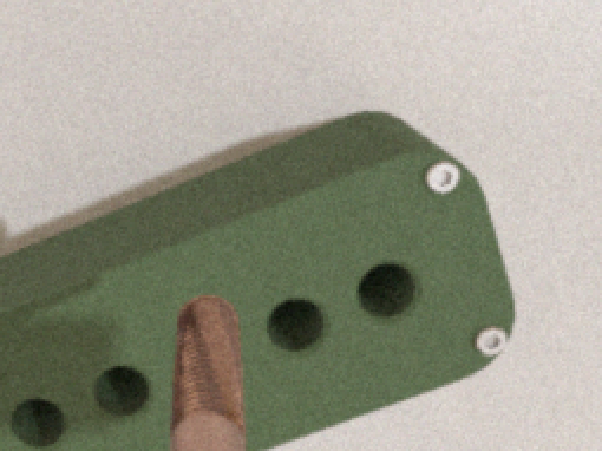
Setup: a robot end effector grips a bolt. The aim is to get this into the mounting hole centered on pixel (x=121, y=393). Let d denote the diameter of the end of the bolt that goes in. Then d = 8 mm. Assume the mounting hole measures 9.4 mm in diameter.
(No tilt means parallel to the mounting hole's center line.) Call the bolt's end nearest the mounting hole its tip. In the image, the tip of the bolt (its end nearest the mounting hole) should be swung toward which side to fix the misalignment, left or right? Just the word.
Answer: left
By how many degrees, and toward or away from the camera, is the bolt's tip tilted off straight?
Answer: 6 degrees, toward the camera.
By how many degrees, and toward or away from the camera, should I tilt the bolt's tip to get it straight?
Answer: 6 degrees, away from the camera.
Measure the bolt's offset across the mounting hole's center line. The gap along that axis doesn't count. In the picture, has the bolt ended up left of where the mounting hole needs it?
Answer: No
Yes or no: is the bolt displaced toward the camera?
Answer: Yes
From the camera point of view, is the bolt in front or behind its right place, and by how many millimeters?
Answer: In front, 25.4 mm
